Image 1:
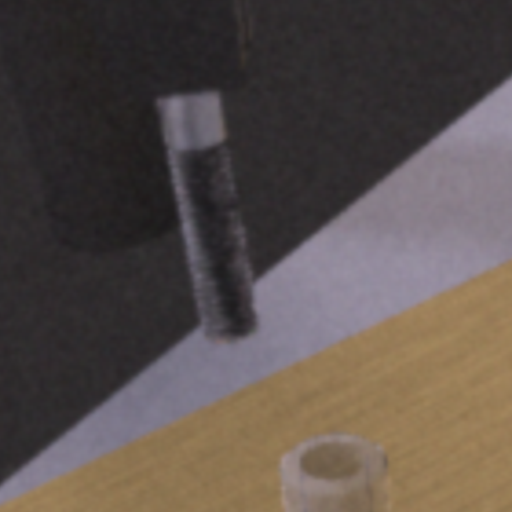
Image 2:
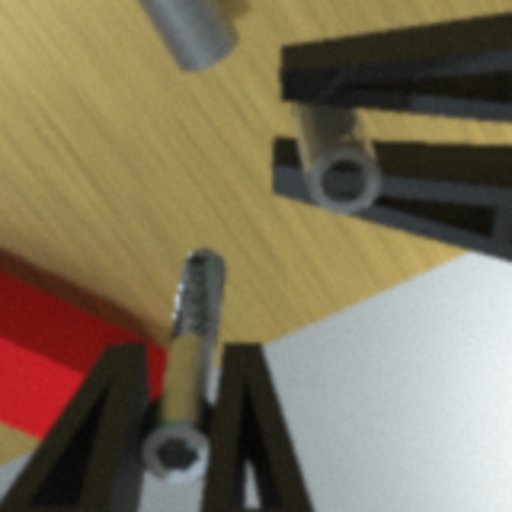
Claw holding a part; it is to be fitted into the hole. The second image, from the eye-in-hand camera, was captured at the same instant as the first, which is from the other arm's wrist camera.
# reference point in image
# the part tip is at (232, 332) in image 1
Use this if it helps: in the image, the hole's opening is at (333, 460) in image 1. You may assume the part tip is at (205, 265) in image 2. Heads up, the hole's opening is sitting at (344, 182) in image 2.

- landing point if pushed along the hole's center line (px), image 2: (204, 253)
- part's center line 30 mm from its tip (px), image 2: (181, 426)
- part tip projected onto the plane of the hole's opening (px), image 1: (236, 361)
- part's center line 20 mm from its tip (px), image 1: (189, 109)
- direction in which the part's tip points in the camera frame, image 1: [0.10, 0.90, 0.43]
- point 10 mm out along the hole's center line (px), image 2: (354, 219)
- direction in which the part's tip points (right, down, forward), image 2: [0.01, -0.48, 0.88]

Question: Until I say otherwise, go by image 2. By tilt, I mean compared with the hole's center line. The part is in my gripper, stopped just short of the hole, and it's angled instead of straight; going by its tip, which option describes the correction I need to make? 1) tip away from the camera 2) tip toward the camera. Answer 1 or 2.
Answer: 1

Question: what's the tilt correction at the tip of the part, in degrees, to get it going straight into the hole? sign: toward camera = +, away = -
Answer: -3.4°
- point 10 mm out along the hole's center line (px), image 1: (323, 353)

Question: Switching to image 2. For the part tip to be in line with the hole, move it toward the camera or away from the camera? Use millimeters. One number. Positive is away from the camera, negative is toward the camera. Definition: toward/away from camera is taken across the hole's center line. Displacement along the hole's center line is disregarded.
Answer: -6.1

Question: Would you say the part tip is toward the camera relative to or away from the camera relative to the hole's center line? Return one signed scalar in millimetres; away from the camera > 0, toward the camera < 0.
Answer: 6.1

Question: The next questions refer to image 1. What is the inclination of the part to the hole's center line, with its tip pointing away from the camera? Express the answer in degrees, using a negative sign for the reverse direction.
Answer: -6.7

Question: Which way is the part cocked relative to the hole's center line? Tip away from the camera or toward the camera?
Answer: toward

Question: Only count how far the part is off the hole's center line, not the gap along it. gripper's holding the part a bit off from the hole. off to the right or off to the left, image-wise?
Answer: to the left

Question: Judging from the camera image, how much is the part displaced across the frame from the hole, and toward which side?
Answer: 7.1 mm toward the left
